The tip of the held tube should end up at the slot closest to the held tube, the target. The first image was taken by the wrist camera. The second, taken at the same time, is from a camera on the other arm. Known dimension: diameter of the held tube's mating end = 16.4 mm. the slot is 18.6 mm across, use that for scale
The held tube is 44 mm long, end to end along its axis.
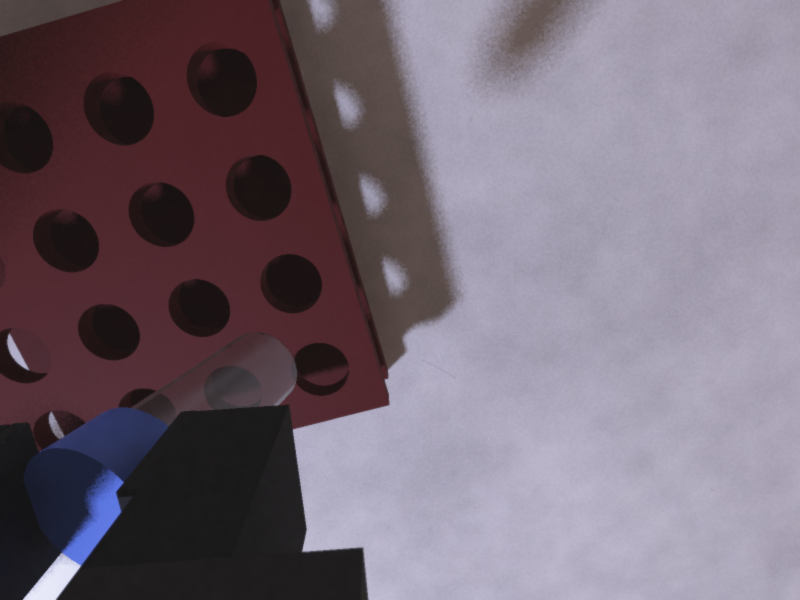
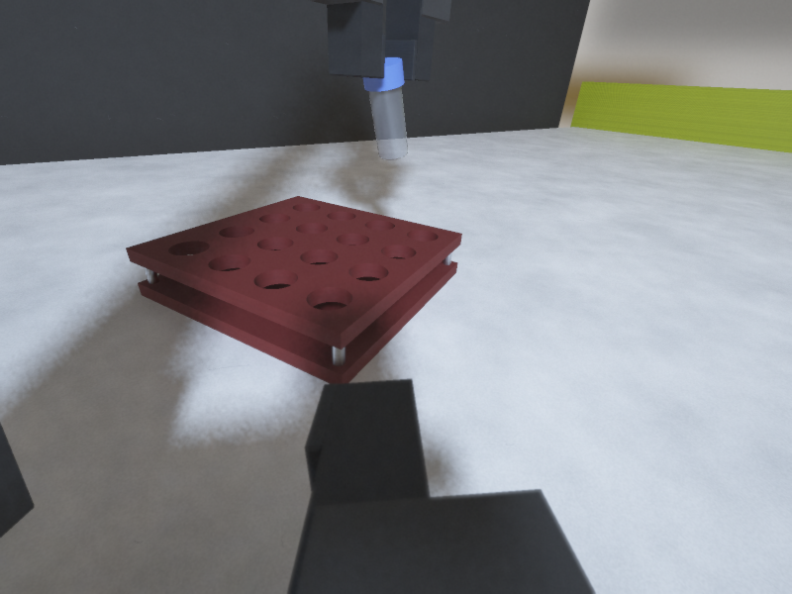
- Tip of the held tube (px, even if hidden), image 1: (264, 365)
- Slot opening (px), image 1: (291, 284)
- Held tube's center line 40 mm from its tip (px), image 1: (112, 492)
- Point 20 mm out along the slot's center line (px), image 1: (276, 303)
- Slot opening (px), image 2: (379, 225)
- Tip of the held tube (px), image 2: (393, 154)
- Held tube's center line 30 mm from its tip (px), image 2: (385, 95)
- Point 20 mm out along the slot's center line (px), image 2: (381, 192)
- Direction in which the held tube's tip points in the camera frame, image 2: [0.13, 0.72, 0.68]
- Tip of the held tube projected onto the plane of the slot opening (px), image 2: (390, 227)
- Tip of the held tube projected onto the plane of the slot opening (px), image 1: (298, 307)
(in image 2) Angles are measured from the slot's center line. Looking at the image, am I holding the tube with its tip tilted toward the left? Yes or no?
No
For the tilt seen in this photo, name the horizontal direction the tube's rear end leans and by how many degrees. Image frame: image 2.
Left, 10°
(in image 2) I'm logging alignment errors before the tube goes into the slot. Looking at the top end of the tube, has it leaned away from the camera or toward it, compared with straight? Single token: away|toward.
toward
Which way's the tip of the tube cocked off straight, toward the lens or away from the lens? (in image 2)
Away
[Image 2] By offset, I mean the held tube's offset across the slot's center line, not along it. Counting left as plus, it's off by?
-6 mm
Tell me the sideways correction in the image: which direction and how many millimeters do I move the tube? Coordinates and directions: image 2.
Left, 6 mm
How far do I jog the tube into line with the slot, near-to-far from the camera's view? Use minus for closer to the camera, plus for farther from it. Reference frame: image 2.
+4 mm
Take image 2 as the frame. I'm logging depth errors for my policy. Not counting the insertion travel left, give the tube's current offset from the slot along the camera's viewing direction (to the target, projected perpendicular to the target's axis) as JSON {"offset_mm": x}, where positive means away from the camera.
{"offset_mm": -4}
